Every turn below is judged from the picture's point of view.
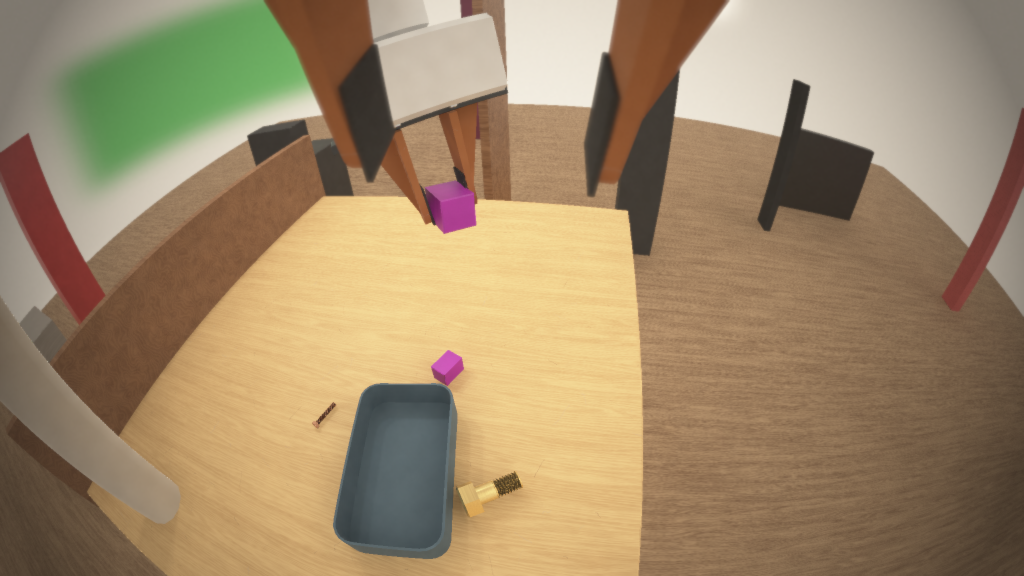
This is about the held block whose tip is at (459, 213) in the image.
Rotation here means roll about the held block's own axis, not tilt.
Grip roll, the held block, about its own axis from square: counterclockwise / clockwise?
clockwise

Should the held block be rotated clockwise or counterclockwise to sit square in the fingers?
counterclockwise
